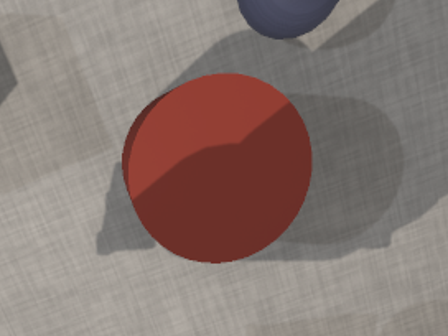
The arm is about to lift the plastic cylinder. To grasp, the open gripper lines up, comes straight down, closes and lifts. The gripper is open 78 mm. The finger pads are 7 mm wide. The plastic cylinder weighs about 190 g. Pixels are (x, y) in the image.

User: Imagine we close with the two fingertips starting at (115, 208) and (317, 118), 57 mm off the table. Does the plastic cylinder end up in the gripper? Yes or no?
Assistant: Yes
